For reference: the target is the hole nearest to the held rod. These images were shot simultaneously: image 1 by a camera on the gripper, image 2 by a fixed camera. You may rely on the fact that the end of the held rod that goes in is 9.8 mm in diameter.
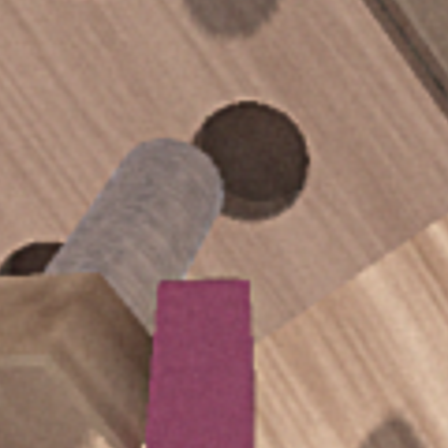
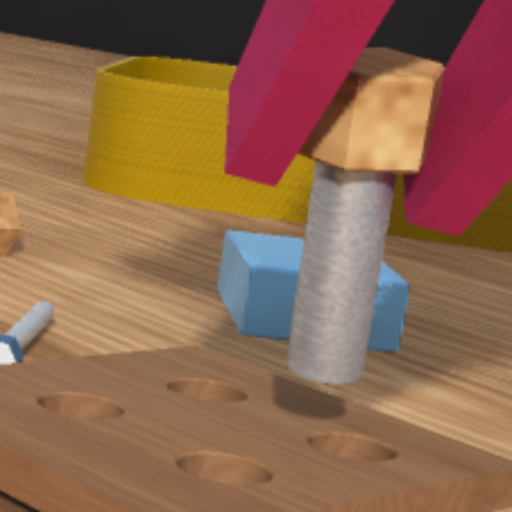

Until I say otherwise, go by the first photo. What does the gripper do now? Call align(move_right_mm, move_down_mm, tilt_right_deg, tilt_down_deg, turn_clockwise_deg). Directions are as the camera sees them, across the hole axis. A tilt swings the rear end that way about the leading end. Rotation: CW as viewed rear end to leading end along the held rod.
align(5.2, 0.3, 3, -10, 0)
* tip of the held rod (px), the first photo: [169, 189]
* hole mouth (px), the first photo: [249, 160]
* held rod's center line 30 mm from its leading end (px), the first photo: [50, 384]
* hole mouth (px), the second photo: [351, 445]
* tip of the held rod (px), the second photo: [324, 367]
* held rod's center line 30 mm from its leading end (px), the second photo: [360, 139]
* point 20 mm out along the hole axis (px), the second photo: [377, 295]
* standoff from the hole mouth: 10.0 mm
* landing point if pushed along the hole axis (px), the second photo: [312, 441]
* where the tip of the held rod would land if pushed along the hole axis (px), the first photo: [193, 157]
